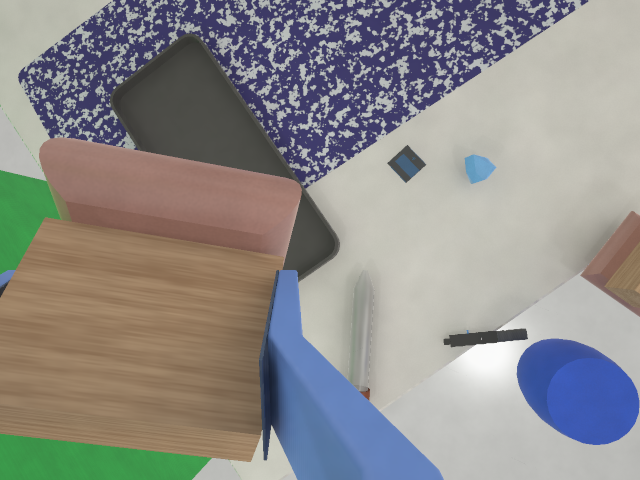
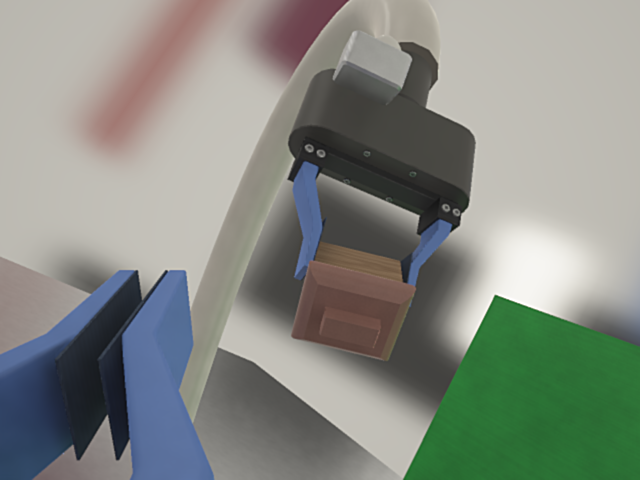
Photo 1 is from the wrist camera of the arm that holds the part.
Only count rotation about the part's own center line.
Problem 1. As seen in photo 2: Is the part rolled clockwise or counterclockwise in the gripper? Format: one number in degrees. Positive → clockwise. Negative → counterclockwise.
-11
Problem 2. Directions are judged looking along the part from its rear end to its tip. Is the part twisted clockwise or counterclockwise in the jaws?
Clockwise
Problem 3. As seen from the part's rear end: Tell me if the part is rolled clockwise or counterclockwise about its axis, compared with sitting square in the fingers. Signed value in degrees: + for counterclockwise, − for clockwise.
-11
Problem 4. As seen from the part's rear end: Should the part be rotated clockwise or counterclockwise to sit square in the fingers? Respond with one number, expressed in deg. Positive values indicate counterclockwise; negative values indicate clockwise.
11
